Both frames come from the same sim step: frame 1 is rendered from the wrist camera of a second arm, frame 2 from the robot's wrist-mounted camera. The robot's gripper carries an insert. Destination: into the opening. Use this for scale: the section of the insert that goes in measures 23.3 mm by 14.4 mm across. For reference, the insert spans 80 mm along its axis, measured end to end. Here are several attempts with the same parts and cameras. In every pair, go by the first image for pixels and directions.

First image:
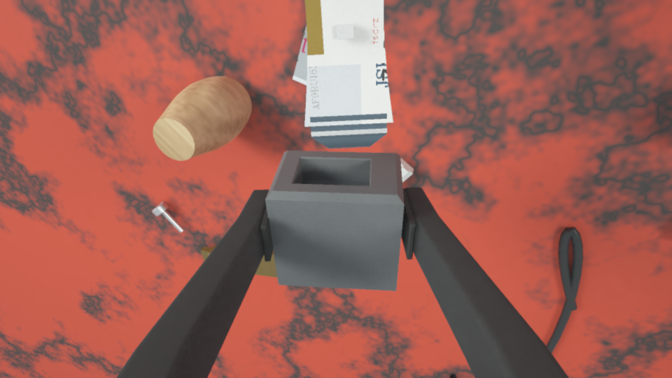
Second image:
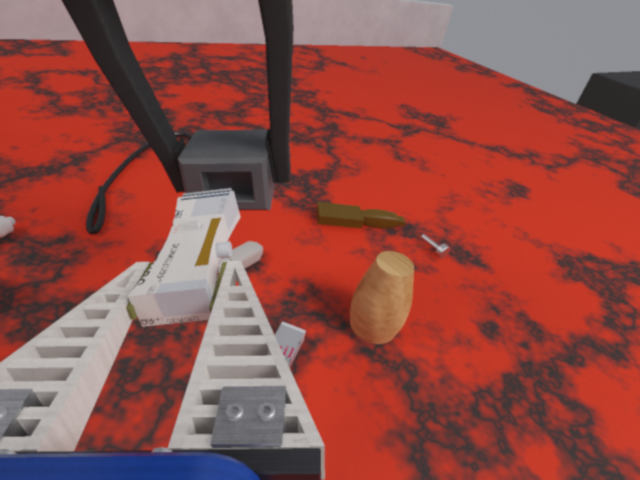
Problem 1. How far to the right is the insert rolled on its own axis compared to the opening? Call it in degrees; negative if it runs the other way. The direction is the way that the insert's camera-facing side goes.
6
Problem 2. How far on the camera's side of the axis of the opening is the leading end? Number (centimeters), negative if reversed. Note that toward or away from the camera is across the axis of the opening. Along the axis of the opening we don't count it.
0.06
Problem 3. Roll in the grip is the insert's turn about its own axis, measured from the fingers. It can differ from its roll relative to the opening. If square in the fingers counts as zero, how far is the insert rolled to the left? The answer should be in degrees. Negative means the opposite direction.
-6
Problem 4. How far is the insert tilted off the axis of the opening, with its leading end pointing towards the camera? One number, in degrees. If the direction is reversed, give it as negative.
0
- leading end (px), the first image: [348, 141]
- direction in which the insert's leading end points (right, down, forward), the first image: [0.05, 0.82, 0.57]

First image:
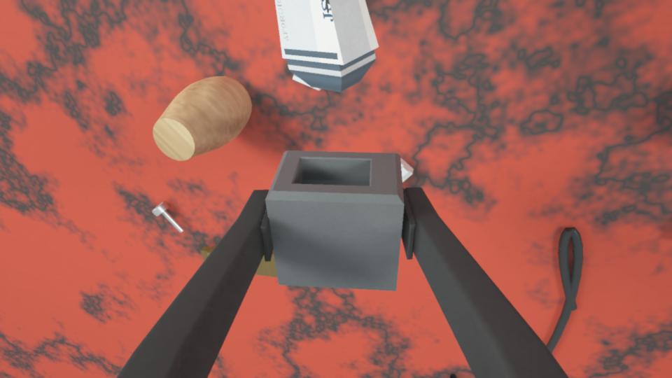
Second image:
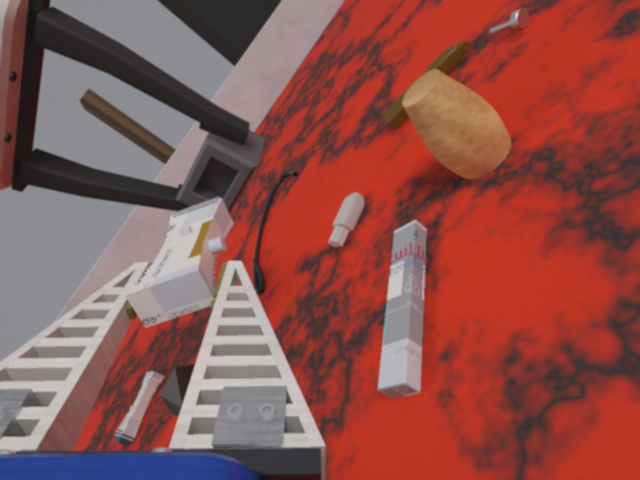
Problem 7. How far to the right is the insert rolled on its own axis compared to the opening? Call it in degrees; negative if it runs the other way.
-40
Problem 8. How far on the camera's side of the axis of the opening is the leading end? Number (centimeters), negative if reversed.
-0.14
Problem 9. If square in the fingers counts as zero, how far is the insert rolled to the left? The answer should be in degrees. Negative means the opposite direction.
-18
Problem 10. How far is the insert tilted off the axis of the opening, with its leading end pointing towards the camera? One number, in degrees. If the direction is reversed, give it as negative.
1
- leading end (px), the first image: [335, 84]
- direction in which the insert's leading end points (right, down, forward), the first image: [0.19, 0.81, 0.55]

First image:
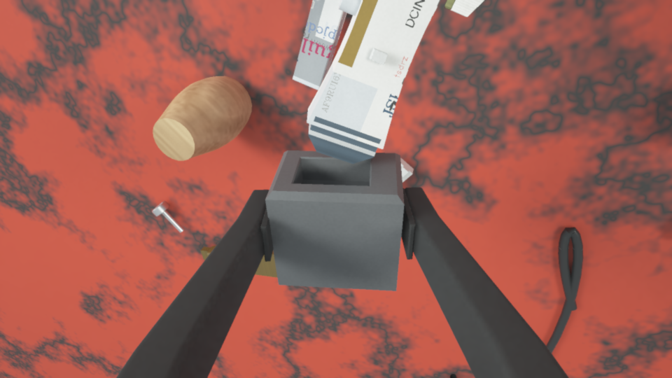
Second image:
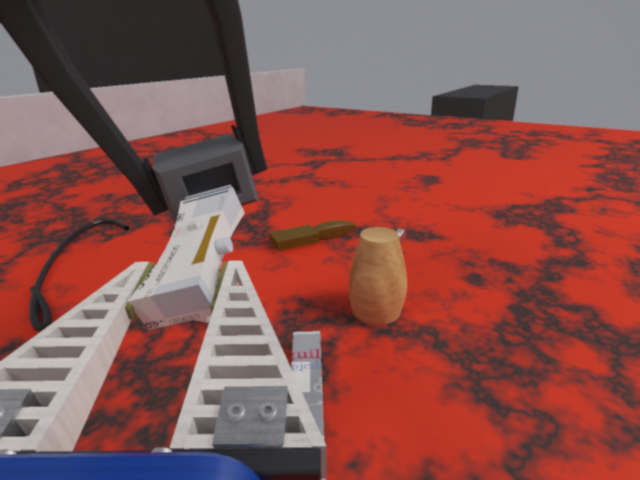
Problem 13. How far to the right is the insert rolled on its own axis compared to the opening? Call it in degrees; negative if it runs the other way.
6
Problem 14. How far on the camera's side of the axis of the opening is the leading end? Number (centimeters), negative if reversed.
-0.51
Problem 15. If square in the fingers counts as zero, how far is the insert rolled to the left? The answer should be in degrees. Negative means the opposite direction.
-16
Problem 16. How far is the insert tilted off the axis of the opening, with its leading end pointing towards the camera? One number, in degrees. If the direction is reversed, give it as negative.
6
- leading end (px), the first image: [334, 153]
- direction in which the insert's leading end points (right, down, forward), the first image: [-0.36, 0.82, 0.44]

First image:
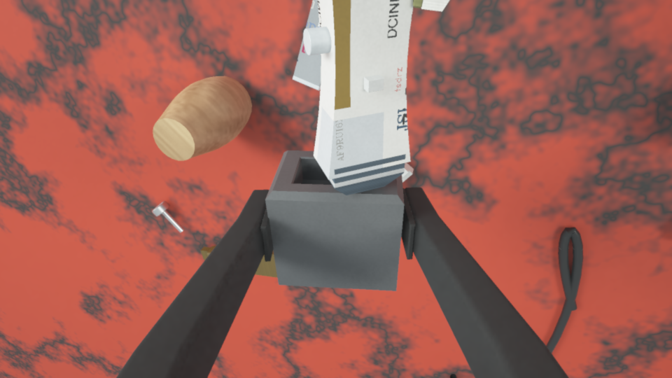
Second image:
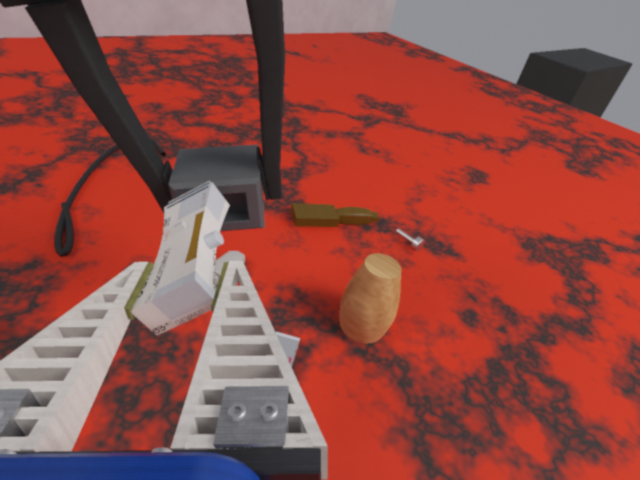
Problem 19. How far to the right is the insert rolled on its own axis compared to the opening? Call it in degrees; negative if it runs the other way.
26
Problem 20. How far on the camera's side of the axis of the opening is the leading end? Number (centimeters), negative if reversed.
0.97
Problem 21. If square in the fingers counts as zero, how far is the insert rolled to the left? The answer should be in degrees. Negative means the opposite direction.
-26
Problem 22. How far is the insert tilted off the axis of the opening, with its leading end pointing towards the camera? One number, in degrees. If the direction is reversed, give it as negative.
-1
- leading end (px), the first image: [360, 184]
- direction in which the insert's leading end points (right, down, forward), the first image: [0.01, 0.81, 0.59]

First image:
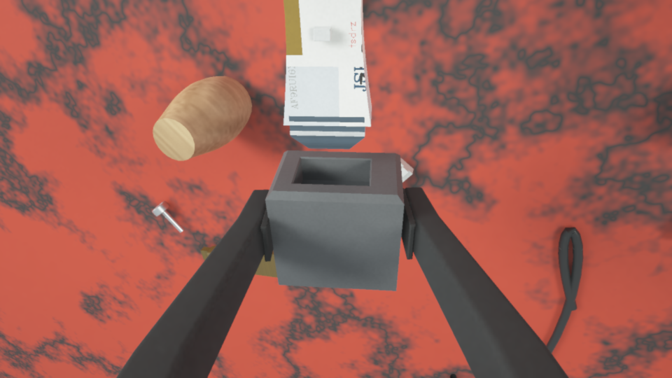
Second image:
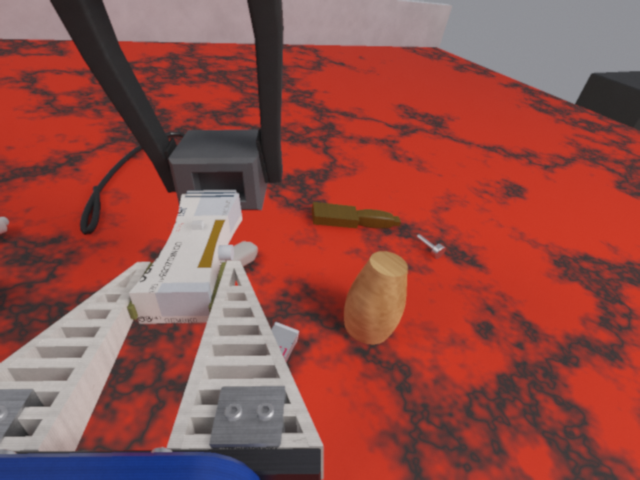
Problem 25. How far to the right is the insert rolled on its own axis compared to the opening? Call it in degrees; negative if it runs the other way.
0
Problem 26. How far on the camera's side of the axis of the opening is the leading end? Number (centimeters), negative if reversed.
-0.01
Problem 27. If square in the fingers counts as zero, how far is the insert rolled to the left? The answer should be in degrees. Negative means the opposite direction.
0
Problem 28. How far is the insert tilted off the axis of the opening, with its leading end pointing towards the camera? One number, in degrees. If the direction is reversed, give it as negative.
0
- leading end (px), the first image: [330, 142]
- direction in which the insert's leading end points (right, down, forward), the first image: [0.02, 0.82, 0.57]

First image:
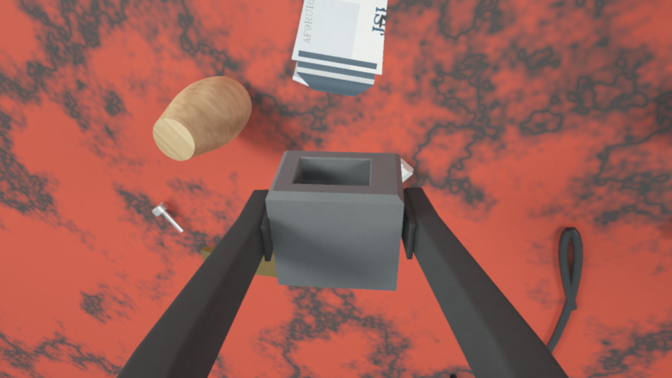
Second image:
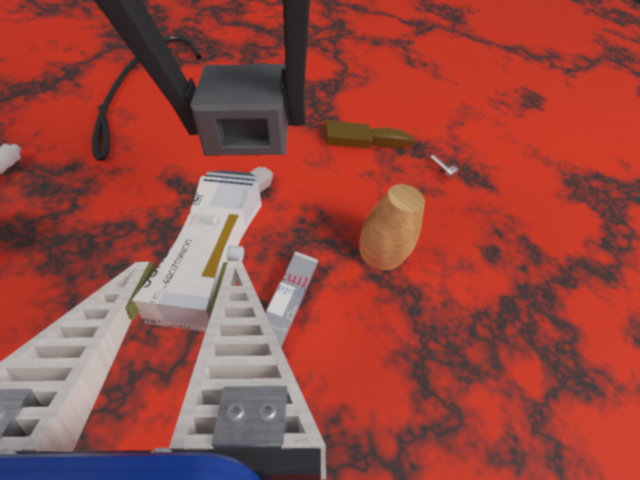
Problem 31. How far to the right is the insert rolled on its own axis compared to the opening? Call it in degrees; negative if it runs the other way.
0
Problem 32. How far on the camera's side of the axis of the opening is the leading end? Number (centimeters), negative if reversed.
-0.62
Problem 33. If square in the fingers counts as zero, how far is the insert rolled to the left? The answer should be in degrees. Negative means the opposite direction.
0
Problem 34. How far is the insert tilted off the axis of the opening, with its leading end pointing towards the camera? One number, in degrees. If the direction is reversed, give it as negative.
-3
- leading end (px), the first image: [334, 88]
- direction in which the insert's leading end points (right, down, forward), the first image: [-0.14, 0.78, 0.61]
